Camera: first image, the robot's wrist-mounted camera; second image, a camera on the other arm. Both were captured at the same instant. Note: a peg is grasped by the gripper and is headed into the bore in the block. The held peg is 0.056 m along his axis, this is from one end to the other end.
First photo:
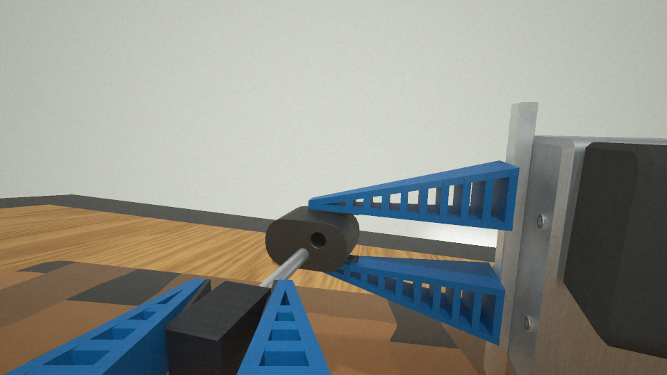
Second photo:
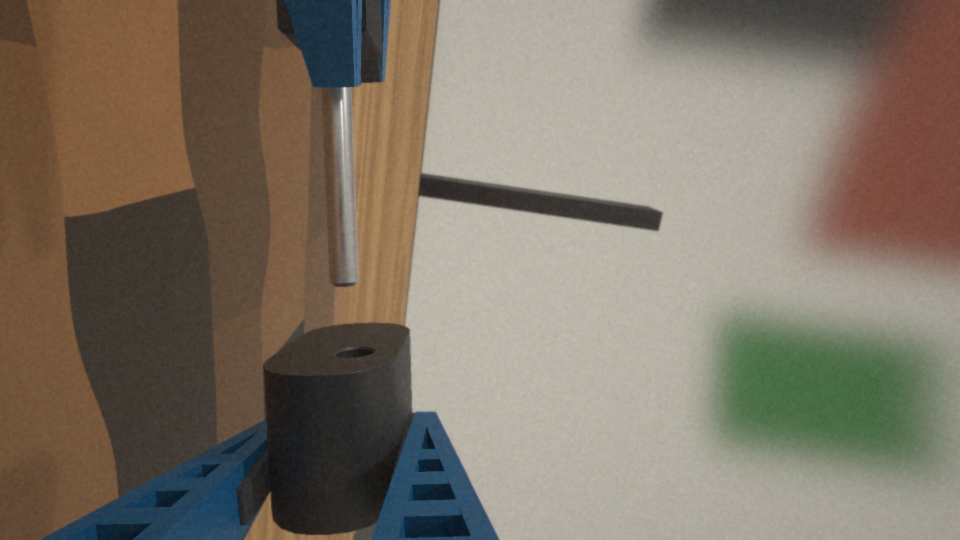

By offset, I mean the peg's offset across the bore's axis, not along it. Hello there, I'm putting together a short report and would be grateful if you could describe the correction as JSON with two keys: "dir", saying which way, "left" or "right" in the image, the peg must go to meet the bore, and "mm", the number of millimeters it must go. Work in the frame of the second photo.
{"dir": "right", "mm": 1.1}

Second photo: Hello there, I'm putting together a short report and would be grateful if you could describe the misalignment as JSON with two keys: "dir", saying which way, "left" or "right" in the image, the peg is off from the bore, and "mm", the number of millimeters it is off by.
{"dir": "left", "mm": 1.1}

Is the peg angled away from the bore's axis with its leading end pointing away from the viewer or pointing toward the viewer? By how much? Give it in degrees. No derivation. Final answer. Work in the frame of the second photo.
0.0°

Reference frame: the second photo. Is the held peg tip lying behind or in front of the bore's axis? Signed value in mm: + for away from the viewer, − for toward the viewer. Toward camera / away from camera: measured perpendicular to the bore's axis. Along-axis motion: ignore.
+2.0

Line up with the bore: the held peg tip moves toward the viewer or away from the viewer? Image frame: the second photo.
Toward
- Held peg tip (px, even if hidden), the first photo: (303, 253)
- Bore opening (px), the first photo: (317, 240)
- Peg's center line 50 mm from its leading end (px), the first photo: (212, 342)
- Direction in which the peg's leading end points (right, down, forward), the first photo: [0.28, -0.16, 0.95]
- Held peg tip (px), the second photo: (344, 285)
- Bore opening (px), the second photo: (354, 351)
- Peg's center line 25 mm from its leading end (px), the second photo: (337, 121)
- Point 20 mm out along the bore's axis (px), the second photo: (349, 222)
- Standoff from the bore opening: 10.1 mm
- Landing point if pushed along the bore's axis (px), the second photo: (347, 349)
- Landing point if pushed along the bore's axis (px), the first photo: (313, 244)

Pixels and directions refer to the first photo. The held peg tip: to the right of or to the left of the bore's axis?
Left

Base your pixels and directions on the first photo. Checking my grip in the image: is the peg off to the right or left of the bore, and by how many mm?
Left, 1.7 mm
